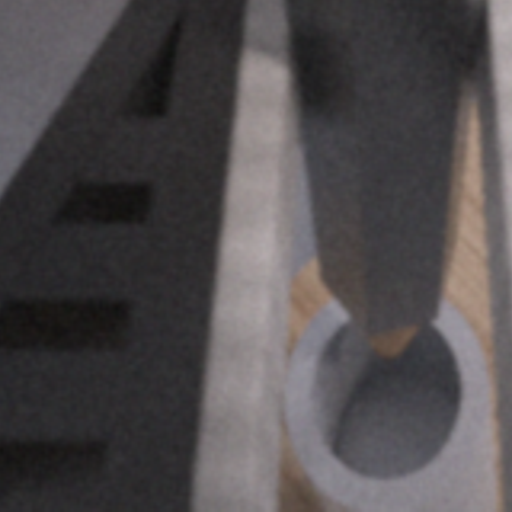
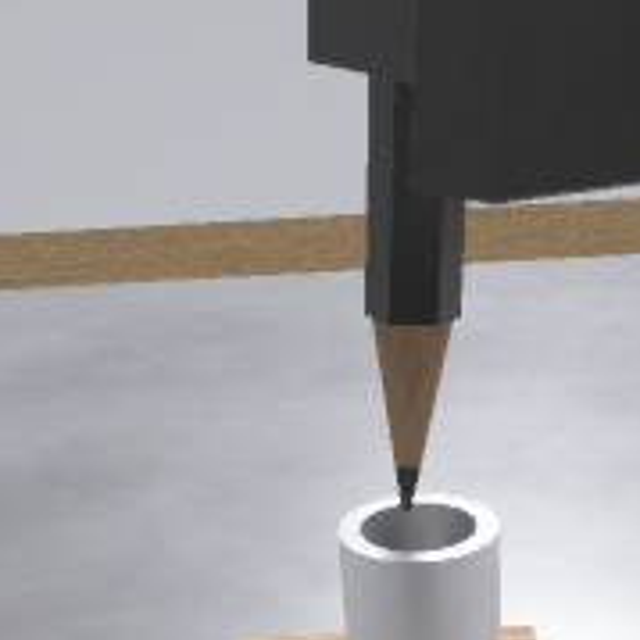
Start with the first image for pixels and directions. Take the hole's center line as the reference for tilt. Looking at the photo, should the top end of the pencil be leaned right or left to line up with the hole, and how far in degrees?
Left, 5°

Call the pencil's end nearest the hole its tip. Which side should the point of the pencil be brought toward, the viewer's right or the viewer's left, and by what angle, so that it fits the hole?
The viewer's right, 5°

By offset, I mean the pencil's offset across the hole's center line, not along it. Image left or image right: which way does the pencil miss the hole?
Image right

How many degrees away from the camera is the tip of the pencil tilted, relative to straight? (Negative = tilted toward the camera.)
2°

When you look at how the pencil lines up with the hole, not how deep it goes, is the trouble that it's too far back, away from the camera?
Yes
